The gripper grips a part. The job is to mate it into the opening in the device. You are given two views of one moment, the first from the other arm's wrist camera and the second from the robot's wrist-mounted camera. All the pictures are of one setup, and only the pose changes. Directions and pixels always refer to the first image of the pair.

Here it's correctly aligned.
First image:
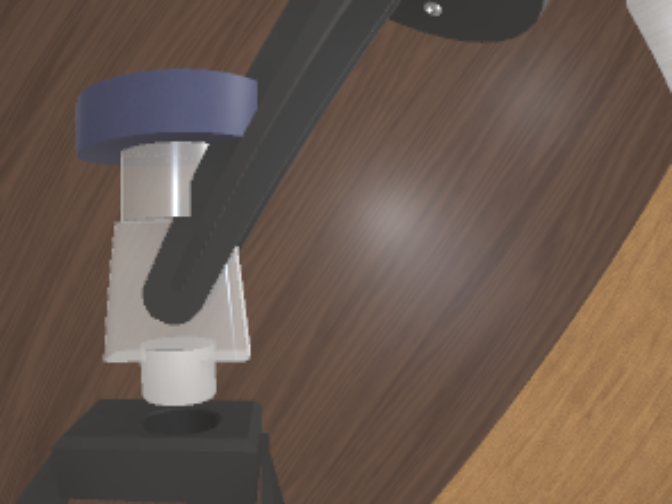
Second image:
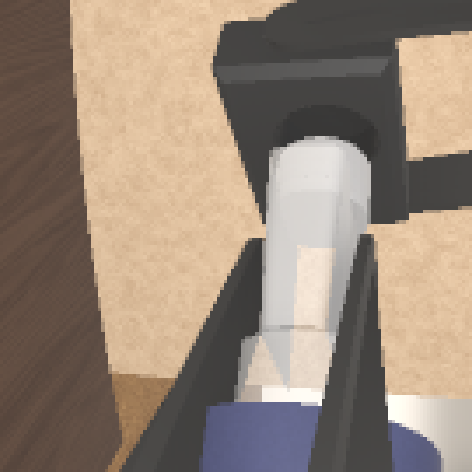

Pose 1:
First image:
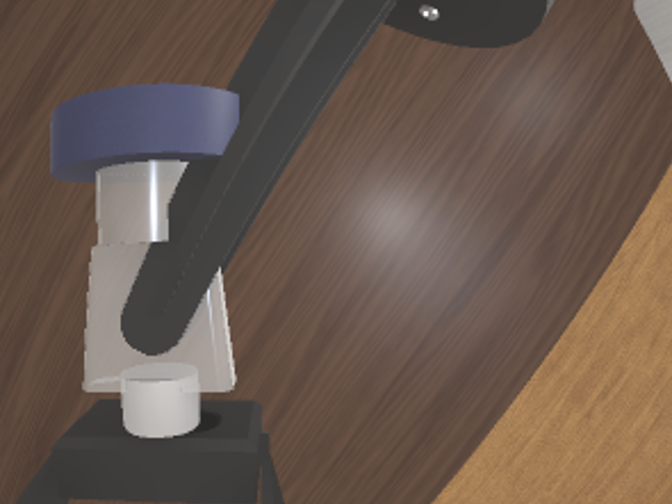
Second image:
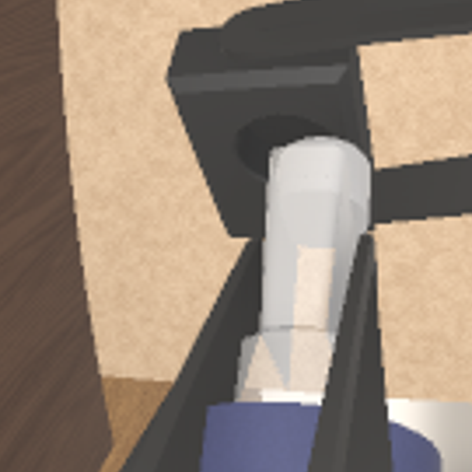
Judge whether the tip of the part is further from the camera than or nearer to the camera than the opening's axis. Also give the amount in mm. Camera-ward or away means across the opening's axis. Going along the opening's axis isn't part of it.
6.4 mm nearer
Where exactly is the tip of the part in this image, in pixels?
(162, 424)
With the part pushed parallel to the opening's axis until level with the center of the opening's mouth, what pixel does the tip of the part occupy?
(162, 429)
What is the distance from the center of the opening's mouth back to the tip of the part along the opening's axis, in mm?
1.4

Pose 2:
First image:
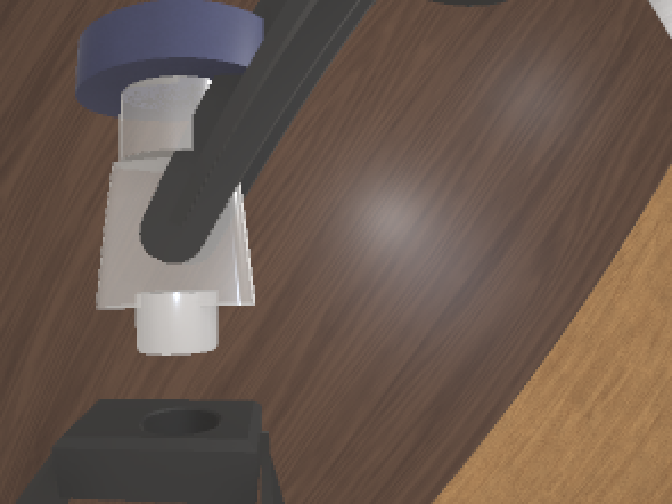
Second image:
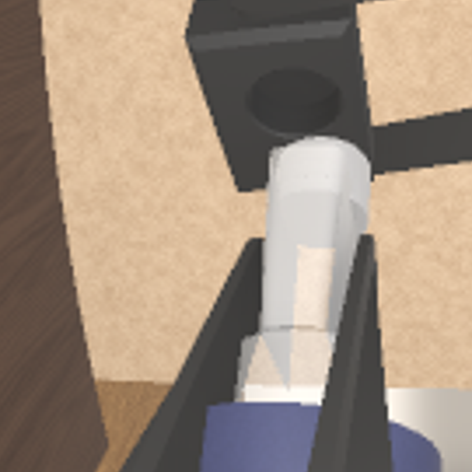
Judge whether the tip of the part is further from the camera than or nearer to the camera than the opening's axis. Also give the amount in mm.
7.5 mm nearer
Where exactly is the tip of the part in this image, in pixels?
(177, 349)
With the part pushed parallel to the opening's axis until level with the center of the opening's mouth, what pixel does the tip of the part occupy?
(180, 430)
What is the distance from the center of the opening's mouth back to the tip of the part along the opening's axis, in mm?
20.0

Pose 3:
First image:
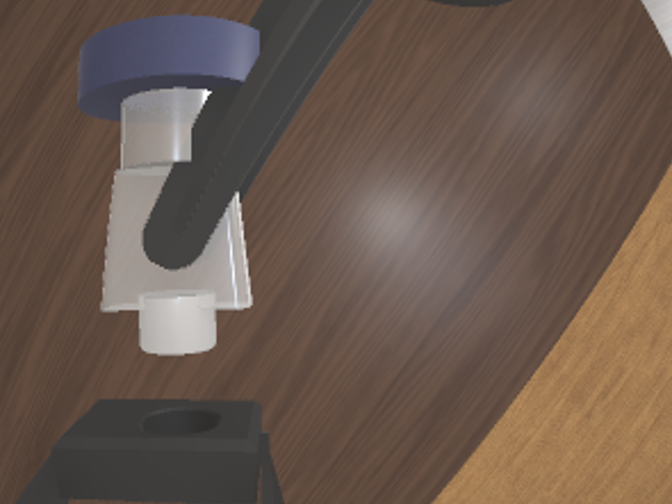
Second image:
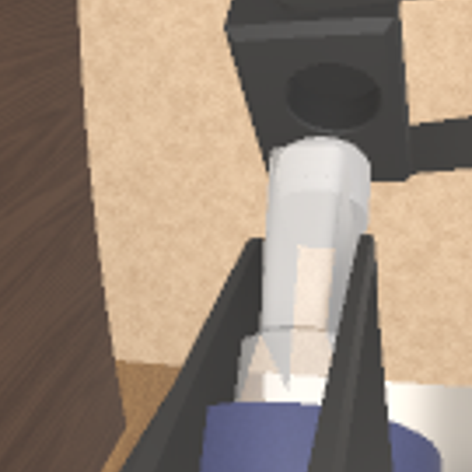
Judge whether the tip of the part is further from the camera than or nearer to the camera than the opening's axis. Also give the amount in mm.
0.0 mm
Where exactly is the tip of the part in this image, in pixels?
(178, 346)
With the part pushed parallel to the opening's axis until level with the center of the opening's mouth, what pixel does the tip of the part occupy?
(181, 420)
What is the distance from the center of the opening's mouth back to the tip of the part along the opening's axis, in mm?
19.0

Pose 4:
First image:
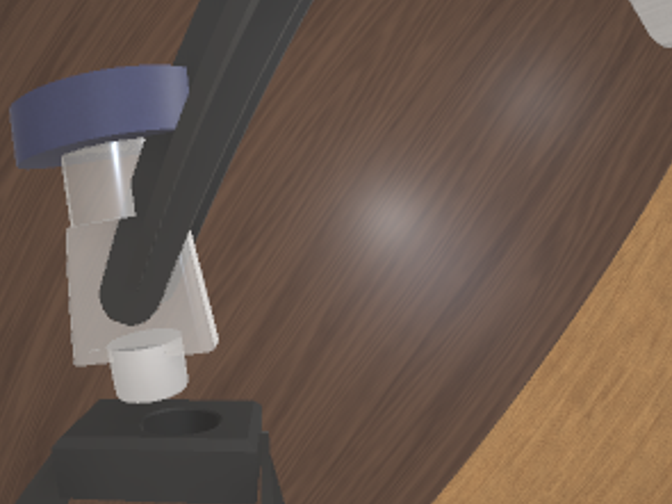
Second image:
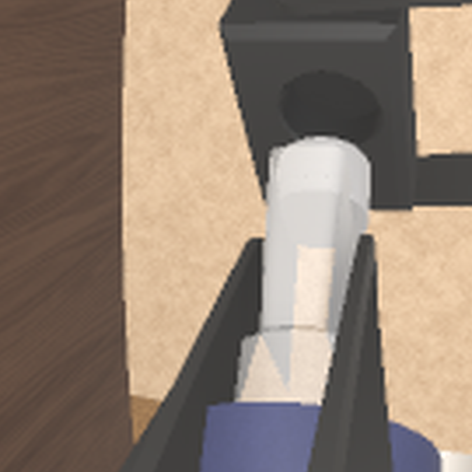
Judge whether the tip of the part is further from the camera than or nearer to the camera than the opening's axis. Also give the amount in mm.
1.8 mm further
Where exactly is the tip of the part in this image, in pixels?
(152, 388)
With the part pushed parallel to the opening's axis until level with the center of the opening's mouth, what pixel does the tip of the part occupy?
(154, 419)
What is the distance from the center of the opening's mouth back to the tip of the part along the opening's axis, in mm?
8.2
